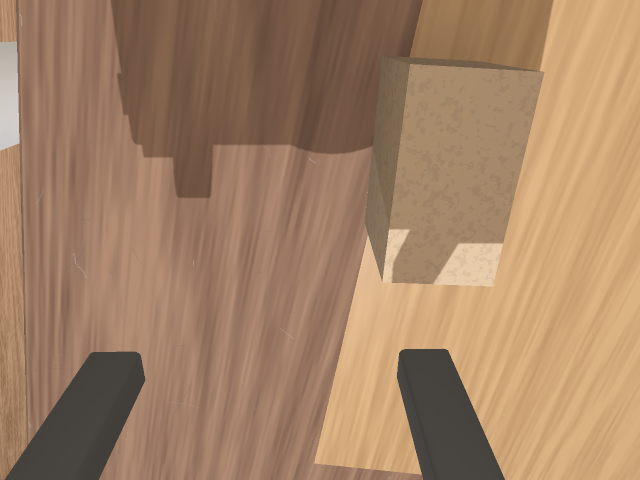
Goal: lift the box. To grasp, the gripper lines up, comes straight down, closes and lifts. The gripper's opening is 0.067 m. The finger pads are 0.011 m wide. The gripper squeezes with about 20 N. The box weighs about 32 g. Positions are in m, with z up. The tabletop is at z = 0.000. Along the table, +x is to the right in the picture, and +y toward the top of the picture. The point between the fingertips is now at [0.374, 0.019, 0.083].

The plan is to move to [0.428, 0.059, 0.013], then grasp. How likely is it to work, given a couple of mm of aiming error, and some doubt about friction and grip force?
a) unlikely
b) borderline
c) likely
c
